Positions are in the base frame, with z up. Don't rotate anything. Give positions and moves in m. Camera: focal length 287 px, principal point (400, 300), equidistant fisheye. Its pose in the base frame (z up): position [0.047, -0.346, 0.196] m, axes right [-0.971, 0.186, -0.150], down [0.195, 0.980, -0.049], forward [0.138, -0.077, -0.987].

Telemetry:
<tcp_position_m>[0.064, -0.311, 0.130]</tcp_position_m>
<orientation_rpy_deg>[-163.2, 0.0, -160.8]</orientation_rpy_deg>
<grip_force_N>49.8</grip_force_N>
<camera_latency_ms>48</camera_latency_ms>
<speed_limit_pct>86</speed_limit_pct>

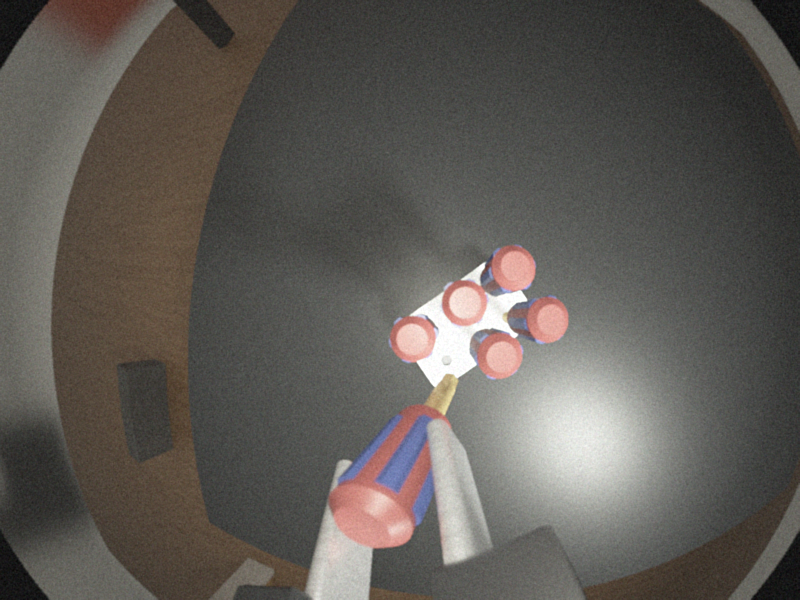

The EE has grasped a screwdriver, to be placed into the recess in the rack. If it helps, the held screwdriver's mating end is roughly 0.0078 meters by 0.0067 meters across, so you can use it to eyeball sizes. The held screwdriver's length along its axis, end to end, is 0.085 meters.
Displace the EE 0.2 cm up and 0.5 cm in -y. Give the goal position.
[0.064, -0.316, 0.132]
